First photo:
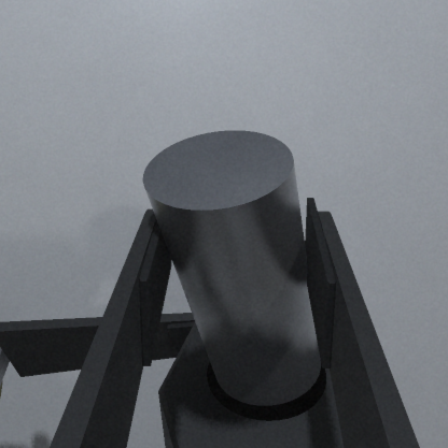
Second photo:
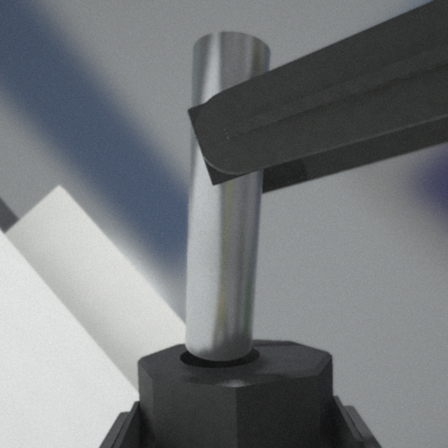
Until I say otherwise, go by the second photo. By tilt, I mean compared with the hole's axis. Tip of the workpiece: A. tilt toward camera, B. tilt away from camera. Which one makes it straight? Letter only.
A
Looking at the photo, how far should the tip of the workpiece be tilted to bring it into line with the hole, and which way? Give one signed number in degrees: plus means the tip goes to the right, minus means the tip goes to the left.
4°
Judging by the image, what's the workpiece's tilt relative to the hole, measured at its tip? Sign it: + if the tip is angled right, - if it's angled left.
-4°
